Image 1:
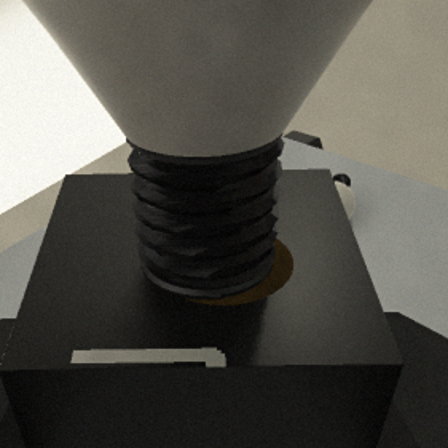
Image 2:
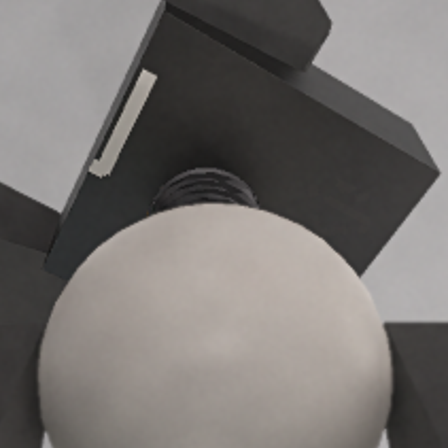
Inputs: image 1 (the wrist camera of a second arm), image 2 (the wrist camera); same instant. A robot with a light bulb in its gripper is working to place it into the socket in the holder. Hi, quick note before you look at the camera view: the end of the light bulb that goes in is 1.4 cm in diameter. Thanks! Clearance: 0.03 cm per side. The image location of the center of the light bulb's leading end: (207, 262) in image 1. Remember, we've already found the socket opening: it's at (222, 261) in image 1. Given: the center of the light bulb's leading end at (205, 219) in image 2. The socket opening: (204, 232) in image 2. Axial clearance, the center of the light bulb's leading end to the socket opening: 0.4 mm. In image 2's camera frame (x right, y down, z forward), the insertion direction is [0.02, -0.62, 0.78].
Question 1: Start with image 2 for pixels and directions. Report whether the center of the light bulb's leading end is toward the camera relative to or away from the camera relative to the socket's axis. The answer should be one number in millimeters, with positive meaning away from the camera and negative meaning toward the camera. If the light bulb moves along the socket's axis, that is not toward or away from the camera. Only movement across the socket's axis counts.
-1.8
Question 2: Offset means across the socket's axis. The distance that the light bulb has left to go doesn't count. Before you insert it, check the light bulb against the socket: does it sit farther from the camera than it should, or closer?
Closer
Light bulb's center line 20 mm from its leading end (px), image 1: (202, 45)
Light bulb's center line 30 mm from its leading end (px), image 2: (213, 369)
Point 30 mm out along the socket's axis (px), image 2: (202, 383)
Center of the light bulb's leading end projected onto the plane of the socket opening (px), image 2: (205, 218)
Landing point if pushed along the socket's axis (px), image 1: (207, 265)
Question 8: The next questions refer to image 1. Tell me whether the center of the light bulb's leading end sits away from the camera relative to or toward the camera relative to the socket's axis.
Toward
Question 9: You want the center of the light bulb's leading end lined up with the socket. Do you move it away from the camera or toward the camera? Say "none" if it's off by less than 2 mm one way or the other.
none
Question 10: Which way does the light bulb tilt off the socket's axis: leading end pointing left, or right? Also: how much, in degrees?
Right, 1 degree
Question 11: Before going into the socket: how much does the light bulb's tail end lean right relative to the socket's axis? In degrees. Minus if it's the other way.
-1
